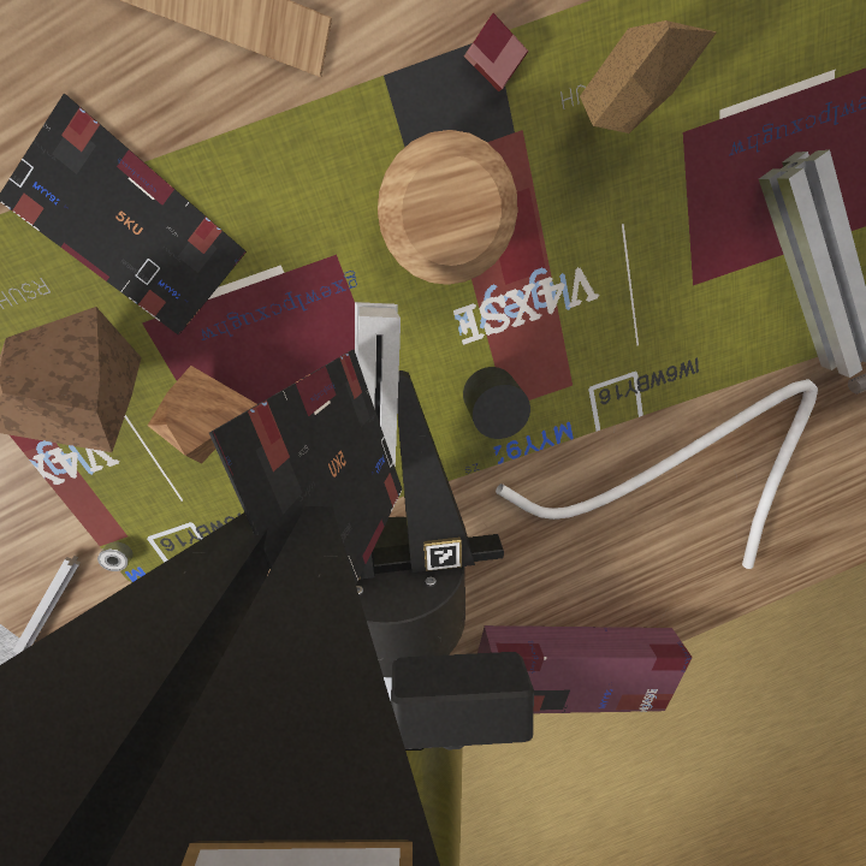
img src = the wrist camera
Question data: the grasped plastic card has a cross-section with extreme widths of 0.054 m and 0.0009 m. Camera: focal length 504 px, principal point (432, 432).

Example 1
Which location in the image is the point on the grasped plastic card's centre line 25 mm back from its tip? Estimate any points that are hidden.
(357, 447)

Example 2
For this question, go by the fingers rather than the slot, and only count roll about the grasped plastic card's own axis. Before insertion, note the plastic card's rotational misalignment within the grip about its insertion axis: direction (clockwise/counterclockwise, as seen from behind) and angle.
Counterclockwise, 20°

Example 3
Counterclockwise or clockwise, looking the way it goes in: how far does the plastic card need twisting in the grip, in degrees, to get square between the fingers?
clockwise, 20 degrees

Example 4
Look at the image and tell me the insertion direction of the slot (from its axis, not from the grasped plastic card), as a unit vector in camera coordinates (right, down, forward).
[-0.14, -0.32, 0.94]

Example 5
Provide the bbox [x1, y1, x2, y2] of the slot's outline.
[373, 336, 382, 481]

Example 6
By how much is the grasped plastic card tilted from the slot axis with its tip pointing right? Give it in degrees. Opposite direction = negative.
17

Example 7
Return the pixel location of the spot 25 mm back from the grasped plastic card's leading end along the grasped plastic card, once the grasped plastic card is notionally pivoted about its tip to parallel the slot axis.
(381, 446)

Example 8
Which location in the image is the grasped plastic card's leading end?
(378, 422)

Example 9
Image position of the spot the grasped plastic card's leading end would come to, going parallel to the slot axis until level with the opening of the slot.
(378, 420)

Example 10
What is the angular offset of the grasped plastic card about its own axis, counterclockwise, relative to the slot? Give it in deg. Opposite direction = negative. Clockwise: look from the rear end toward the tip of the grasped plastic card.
20

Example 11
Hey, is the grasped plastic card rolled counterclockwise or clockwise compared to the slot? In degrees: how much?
20 deg counterclockwise

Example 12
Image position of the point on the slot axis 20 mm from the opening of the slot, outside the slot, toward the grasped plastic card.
(379, 430)

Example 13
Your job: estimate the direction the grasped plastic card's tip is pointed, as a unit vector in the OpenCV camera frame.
[0.16, -0.33, 0.93]

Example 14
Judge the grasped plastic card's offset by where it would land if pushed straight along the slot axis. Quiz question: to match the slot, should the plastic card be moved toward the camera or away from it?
Toward it

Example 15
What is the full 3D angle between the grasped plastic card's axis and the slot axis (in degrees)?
17
